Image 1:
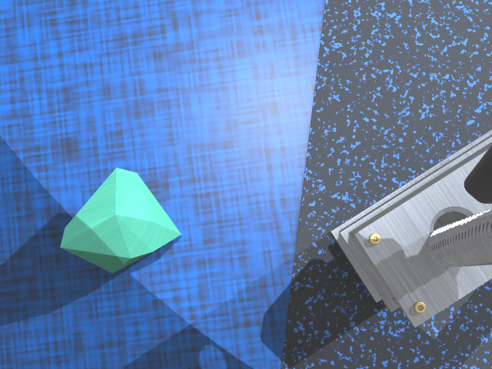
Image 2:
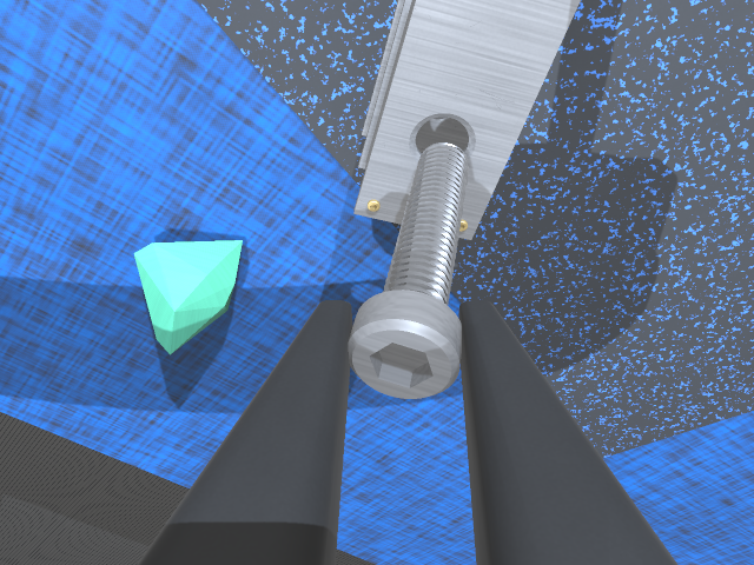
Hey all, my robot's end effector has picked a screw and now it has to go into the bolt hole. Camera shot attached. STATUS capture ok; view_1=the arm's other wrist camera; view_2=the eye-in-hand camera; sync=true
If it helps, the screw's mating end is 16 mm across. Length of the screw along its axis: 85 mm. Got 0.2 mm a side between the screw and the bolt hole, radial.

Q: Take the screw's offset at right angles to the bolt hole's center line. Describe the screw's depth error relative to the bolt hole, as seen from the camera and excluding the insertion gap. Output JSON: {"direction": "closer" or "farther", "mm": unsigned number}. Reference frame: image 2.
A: {"direction": "farther", "mm": 6.5}
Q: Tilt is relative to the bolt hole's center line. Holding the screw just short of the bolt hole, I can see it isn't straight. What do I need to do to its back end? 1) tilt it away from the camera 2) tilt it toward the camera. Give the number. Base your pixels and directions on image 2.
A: 1
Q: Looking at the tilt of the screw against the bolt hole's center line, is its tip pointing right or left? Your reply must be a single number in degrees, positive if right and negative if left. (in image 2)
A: 8.4
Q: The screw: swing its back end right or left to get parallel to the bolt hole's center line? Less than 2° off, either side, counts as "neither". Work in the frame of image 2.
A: right
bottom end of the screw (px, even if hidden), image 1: (448, 246)
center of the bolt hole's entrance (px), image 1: (456, 232)
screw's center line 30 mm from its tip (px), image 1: (480, 240)
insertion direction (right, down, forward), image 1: [0.04, 0.11, 0.99]
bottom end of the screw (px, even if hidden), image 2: (444, 163)
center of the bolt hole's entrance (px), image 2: (442, 143)
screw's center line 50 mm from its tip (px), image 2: (422, 265)
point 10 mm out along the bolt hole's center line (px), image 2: (443, 160)
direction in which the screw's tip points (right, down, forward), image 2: [0.20, -0.63, 0.75]
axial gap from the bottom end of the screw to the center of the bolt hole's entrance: 1.4 mm
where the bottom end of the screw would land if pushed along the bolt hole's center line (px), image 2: (443, 161)
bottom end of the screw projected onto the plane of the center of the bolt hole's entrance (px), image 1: (446, 246)
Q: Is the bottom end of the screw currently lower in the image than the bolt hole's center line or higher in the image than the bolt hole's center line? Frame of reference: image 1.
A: lower
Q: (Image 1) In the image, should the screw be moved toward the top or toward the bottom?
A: Top
